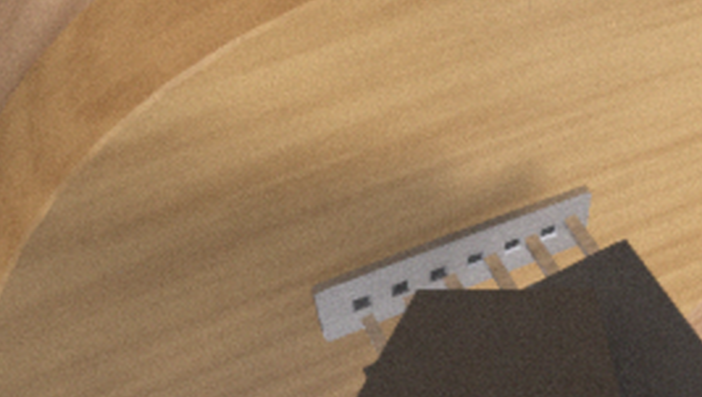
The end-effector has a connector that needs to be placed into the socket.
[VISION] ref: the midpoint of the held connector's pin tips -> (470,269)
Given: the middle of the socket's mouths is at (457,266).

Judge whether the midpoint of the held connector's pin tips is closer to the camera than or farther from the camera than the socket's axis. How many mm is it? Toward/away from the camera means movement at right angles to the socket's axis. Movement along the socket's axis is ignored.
Closer, 10.6 mm

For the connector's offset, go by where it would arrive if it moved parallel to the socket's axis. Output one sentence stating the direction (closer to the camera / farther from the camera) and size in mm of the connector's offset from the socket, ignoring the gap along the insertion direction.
The connector is 10.6 mm closer to the camera.

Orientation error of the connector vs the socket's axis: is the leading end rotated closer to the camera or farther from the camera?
Farther

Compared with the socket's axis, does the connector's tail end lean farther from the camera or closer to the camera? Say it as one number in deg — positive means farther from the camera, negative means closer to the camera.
-5.9

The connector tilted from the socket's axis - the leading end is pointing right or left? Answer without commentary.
Left

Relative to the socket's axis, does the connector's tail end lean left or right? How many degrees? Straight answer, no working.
Right, 2.4°

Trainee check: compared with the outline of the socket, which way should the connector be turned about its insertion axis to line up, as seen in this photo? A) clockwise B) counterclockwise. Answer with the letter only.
A

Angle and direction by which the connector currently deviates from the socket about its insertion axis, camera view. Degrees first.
7.1° counterclockwise

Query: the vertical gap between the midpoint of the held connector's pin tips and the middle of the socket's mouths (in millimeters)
7.5 mm

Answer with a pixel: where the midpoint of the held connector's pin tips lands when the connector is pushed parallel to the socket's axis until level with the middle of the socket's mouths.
(443,219)
